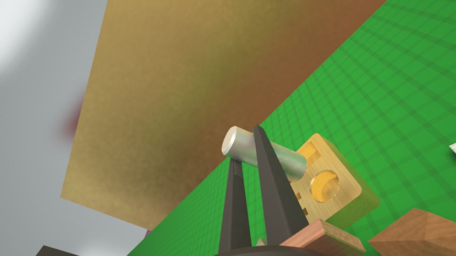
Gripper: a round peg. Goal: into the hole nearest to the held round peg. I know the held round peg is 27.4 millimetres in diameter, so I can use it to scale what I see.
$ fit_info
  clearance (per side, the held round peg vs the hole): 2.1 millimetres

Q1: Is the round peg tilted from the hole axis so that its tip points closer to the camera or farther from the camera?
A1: Closer
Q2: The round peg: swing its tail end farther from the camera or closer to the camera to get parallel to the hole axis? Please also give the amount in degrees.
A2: Closer, 4°
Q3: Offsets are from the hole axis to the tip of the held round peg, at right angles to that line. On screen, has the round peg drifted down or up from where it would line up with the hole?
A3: Up
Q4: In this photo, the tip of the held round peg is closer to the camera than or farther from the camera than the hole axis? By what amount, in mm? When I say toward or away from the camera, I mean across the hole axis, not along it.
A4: Farther, 4 mm
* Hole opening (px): (323, 185)
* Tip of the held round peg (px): (298, 168)
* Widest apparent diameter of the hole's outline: 32 px
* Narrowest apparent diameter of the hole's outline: 26 px
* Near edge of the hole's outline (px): (335, 192)
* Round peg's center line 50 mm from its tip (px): (253, 150)
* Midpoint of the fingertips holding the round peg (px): (246, 140)
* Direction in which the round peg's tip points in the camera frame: [0.90, 0.38, 0.22]
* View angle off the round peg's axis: 56°
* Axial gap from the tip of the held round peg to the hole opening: 32 mm
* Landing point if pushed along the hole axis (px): (321, 182)
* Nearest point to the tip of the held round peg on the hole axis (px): (299, 171)
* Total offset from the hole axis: 4 mm
